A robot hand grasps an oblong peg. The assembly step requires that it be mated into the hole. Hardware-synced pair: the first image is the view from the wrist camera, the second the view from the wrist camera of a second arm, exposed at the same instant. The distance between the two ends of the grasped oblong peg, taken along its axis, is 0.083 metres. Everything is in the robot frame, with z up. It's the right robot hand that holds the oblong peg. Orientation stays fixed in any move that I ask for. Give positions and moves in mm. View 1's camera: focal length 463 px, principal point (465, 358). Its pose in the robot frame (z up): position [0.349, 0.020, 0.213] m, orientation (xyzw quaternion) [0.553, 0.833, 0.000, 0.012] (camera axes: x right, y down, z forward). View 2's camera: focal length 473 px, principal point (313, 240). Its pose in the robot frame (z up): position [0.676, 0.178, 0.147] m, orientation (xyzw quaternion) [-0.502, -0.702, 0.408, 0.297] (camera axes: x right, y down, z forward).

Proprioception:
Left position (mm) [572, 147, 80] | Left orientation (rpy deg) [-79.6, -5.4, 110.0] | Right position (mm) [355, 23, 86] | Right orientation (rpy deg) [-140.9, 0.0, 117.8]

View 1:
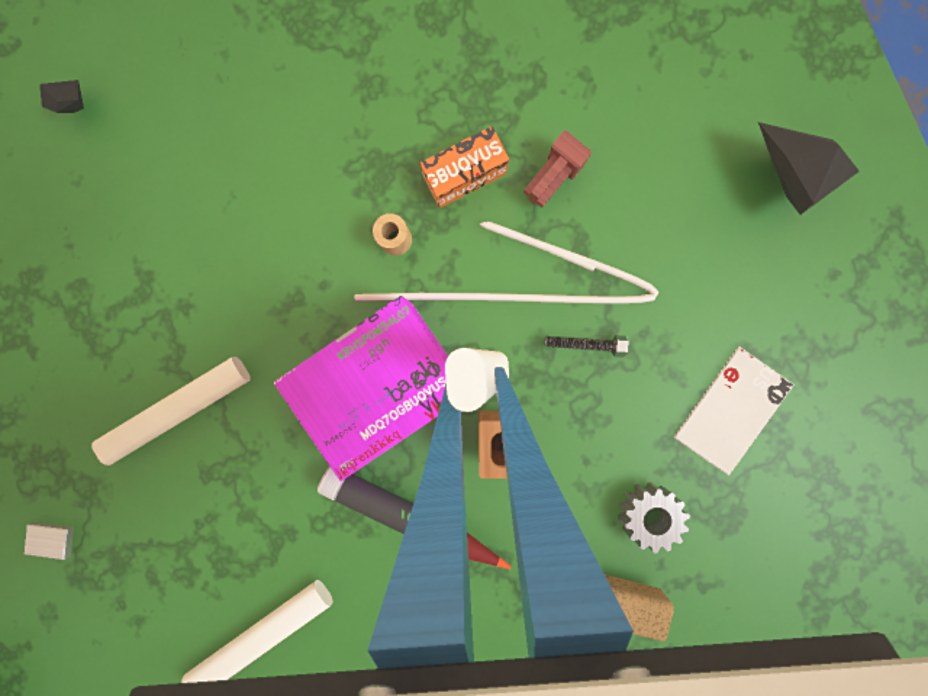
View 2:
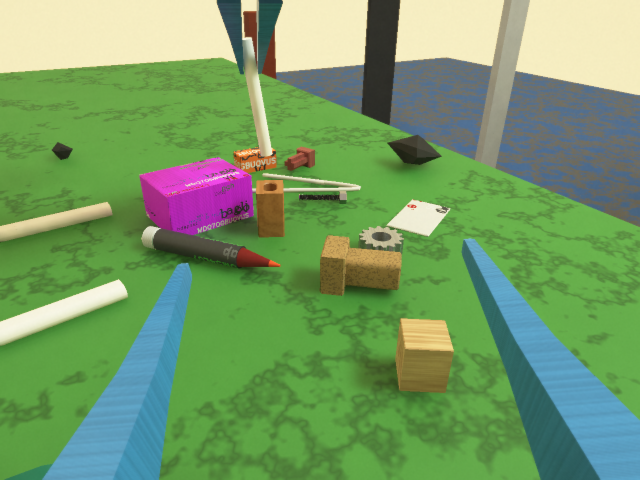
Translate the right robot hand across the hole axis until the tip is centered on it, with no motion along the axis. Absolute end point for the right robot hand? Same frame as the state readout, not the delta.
[387, 39, 86]
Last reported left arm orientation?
[-79.6, -5.4, 110.0]
